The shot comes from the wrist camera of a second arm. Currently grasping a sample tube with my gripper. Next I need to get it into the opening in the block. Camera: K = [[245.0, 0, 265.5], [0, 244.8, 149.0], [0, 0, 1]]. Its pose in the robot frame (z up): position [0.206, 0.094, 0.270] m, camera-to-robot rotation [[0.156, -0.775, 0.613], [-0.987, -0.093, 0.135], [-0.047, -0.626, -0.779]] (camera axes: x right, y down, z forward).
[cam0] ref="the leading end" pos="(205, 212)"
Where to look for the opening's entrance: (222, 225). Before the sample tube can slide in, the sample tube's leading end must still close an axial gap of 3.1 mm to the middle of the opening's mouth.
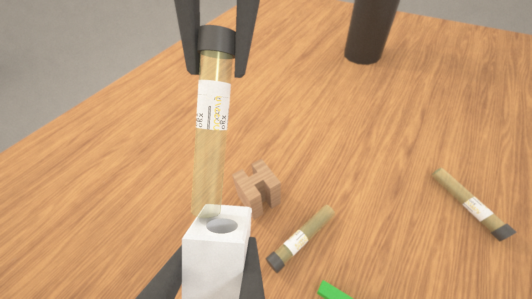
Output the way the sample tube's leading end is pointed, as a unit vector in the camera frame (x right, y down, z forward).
[-0.10, 0.98, 0.15]
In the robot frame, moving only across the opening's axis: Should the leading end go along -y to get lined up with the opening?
Yes
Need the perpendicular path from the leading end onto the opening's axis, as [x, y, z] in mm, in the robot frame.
[-3.9, -10.8, 3.4]
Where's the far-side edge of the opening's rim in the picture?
(221, 218)
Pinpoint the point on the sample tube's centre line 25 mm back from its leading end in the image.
(209, 167)
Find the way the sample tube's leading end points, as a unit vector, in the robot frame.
[-0.69, 0.03, -0.73]
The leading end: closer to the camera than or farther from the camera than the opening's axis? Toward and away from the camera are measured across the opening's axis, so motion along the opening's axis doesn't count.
Farther
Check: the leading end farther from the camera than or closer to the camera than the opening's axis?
Farther
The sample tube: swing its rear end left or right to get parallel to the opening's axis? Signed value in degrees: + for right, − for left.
-2
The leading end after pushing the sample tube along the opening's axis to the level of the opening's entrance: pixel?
(205, 218)
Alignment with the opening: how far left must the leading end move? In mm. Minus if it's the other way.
-8.5
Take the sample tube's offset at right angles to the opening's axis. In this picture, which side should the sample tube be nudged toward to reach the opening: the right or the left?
It should be nudged toward the right.
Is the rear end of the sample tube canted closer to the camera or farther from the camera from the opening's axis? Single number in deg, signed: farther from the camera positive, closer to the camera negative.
1
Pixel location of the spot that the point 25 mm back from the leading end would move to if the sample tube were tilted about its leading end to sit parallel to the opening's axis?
(207, 167)
